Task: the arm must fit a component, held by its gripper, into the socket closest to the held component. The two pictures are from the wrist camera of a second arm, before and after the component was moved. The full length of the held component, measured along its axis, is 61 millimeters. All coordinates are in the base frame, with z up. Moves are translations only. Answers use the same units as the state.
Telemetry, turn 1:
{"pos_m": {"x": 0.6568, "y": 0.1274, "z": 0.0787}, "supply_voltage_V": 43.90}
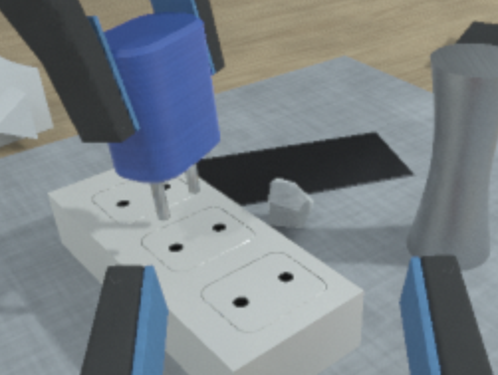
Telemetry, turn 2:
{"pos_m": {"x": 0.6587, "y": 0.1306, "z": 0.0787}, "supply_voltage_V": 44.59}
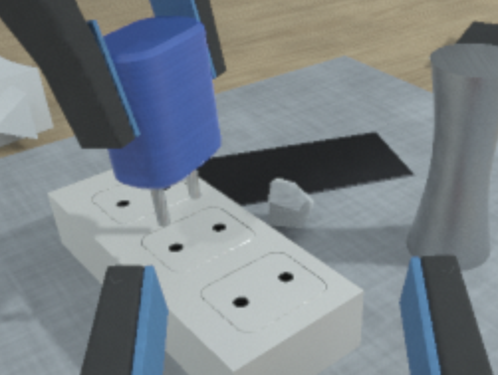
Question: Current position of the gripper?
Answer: {"x": 0.6587, "y": 0.1306, "z": 0.0787}
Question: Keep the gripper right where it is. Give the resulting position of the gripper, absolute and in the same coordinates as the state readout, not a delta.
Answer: {"x": 0.6587, "y": 0.1306, "z": 0.0787}
